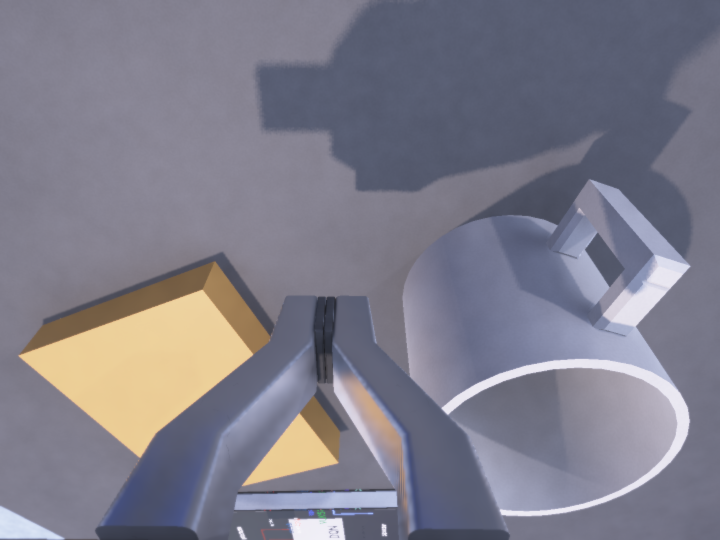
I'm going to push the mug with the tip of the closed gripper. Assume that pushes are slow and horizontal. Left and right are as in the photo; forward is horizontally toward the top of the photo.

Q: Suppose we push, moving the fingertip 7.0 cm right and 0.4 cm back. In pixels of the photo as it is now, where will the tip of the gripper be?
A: (558, 334)

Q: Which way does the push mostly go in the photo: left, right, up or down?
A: right

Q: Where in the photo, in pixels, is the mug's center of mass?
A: (519, 337)

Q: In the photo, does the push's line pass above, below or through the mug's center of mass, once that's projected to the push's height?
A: Above it

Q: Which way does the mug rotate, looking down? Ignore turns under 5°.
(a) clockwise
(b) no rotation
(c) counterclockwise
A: a

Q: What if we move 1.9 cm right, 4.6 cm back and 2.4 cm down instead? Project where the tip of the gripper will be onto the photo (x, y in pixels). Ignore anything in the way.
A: (384, 368)
